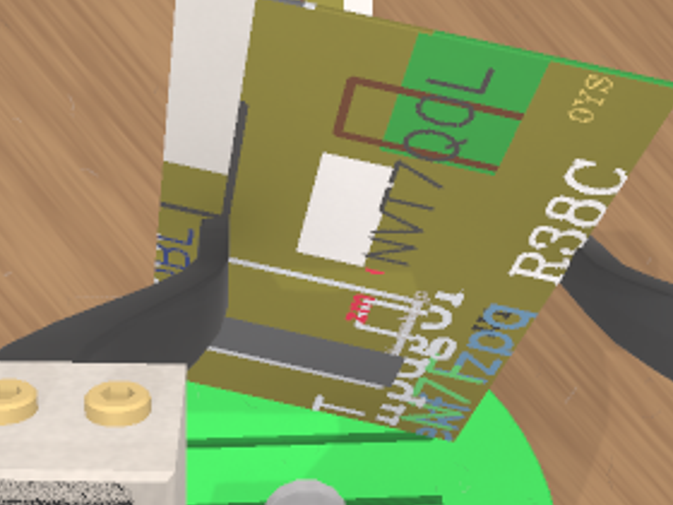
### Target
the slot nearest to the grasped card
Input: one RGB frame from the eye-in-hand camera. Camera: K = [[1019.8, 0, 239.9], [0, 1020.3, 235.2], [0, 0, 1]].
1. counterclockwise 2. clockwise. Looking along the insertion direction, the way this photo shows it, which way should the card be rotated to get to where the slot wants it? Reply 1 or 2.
1
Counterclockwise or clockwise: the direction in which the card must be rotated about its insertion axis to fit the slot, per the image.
counterclockwise
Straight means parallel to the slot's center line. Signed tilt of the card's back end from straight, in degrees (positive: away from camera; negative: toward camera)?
+9.1°
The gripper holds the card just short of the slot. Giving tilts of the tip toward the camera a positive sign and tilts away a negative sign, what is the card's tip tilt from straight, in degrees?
+9.1°
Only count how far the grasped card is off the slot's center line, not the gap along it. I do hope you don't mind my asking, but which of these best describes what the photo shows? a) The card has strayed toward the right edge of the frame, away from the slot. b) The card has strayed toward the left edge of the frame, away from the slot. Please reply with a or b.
b
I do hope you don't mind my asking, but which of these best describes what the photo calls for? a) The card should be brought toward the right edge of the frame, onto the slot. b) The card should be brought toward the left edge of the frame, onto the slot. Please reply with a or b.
a
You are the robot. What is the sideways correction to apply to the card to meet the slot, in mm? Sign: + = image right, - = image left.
+1.2 mm
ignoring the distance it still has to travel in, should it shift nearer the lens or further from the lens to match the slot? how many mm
further from the lens, 3.0 mm
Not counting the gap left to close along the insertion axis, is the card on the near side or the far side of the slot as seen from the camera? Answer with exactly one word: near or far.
near
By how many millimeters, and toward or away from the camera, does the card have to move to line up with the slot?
3.0 mm away from the camera.
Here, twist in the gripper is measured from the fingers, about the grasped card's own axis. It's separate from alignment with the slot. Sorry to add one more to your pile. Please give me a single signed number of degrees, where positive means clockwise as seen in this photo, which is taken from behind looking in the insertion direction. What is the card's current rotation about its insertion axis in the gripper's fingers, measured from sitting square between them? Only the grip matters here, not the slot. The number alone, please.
10.5
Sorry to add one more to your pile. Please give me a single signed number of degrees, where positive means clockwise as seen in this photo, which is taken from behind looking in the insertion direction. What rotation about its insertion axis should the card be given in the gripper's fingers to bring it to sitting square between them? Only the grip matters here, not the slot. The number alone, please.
-10.5
